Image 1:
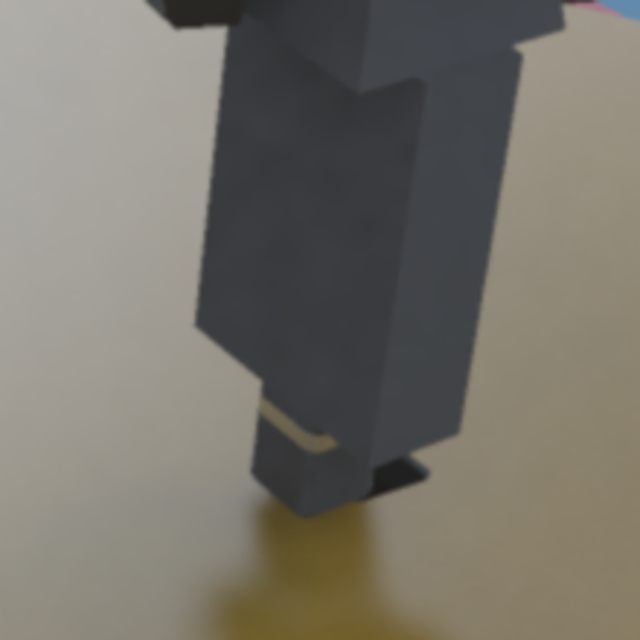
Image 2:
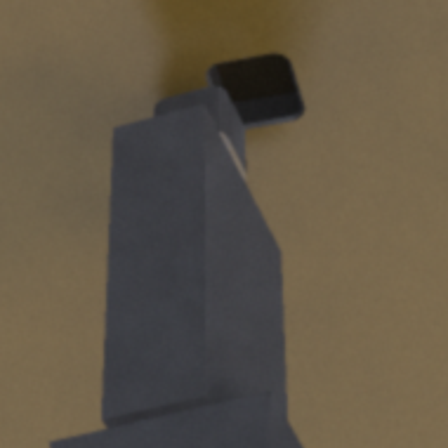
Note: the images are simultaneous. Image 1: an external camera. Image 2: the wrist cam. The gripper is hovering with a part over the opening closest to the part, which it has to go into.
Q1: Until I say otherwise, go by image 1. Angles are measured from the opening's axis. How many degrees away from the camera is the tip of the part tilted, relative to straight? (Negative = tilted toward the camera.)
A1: 5°
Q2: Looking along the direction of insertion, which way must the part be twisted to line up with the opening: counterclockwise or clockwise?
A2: clockwise
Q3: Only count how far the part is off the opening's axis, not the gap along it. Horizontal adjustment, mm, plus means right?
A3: 3 mm
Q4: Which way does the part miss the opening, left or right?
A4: left
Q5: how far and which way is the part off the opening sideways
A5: 3 mm left
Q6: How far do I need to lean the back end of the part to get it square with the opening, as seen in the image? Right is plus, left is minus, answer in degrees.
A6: -5°
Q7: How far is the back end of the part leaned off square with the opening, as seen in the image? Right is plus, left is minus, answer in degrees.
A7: 5°
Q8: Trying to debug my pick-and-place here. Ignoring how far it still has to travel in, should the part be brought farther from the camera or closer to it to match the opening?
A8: Farther
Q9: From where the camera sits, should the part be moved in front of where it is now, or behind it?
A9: behind
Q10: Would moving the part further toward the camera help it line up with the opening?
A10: No
